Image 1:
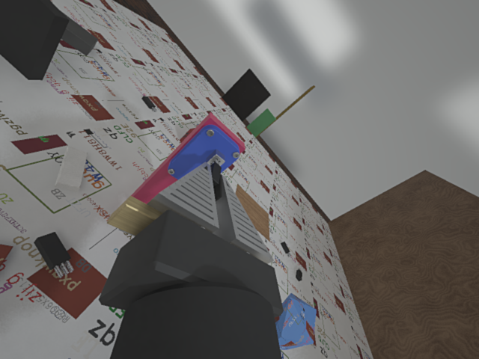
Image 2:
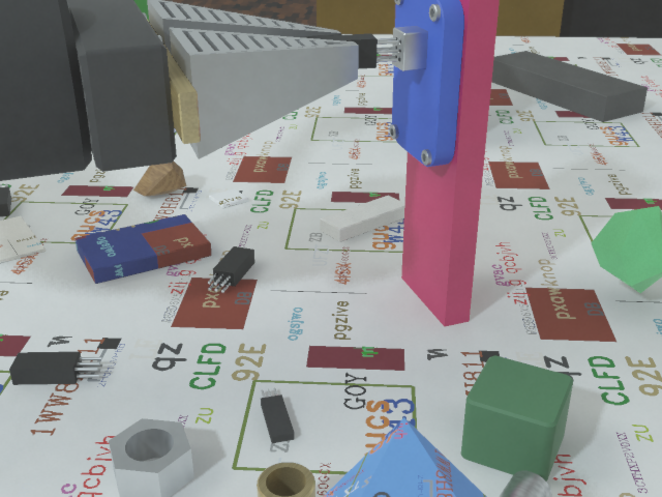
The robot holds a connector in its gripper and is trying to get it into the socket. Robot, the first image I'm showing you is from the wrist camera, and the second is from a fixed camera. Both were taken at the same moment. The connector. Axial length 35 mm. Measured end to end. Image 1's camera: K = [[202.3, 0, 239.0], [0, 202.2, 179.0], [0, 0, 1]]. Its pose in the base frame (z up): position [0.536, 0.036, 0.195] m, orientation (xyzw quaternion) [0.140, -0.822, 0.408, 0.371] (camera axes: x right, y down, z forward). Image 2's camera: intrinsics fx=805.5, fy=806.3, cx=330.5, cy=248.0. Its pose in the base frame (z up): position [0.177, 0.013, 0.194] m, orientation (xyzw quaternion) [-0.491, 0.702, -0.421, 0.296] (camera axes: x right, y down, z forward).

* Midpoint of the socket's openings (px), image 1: [215, 163]
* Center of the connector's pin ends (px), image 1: [215, 163]
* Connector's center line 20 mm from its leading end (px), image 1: [212, 174]
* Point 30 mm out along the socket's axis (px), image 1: [214, 183]
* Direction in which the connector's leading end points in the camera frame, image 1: [0.02, -0.55, 0.84]
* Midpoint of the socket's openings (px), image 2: [398, 49]
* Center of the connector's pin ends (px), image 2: [396, 49]
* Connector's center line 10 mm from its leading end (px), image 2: [372, 50]
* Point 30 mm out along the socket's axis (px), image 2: [326, 56]
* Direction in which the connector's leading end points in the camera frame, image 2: [0.98, -0.10, 0.19]
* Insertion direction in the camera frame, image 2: [0.94, -0.16, 0.30]
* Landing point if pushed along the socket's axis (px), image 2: [397, 49]
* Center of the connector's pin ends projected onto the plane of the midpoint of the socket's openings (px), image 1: [215, 162]
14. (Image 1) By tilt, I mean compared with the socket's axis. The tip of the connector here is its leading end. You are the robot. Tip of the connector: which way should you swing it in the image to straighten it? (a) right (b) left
b
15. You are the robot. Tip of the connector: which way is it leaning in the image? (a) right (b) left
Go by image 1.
a
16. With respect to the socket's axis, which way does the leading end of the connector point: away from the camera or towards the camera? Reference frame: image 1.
Away
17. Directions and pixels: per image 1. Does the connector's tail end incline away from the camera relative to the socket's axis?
No
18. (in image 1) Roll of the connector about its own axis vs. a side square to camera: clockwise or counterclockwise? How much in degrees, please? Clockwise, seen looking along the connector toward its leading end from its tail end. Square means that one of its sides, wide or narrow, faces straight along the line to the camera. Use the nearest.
Hard to tell from this view: somewhere between 39° clockwise and 8° clockwise. A closer look or another angle would help.
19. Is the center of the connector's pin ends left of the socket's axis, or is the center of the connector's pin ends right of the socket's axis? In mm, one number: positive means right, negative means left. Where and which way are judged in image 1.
0
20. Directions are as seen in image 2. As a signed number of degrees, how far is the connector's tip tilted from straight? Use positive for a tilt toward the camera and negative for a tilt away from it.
+8°
